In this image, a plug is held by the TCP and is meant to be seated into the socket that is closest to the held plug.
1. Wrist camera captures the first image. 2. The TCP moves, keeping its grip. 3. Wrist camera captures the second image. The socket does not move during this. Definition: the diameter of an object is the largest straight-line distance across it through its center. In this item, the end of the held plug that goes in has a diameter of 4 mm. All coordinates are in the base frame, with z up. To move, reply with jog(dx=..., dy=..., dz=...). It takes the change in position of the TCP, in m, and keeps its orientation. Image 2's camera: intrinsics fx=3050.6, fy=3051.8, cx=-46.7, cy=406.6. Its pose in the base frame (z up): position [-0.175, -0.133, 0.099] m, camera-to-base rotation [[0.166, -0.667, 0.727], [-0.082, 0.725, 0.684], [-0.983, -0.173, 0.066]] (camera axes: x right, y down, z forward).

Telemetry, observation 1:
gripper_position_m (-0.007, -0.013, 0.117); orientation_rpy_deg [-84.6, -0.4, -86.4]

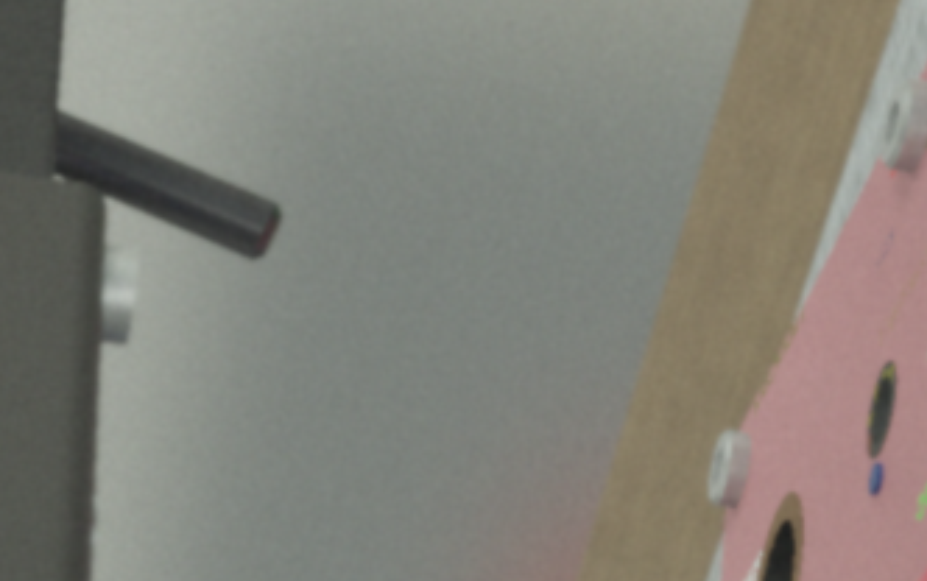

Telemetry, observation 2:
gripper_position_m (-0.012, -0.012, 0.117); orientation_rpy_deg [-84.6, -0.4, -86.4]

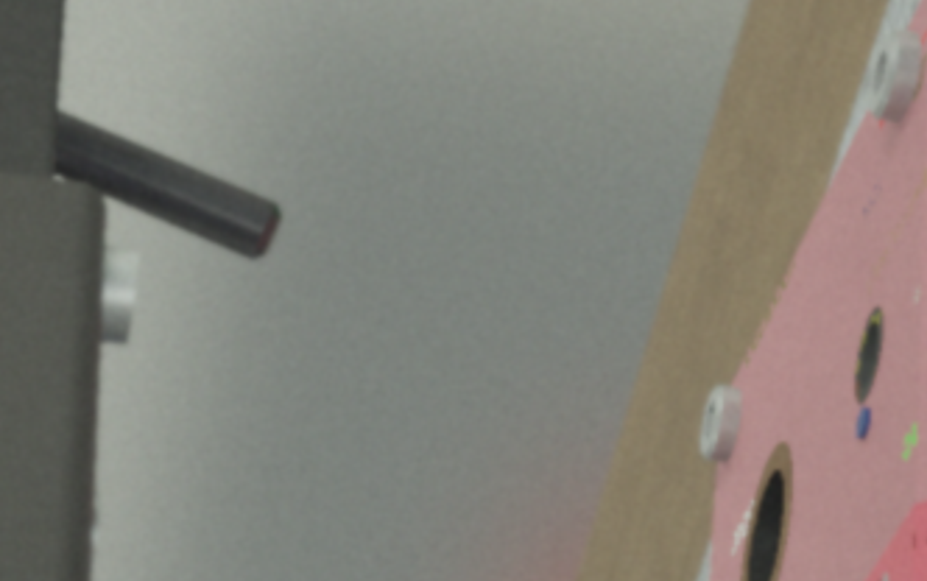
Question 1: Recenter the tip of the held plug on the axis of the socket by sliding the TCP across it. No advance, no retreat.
jog(dx=-0.003, dy=-0.001, dz=0.000)
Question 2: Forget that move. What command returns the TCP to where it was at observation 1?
jog(dx=0.005, dy=-0.001, dz=0.000)
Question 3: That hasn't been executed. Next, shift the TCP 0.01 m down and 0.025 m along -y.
jog(dx=0.000, dy=-0.025, dz=-0.010)
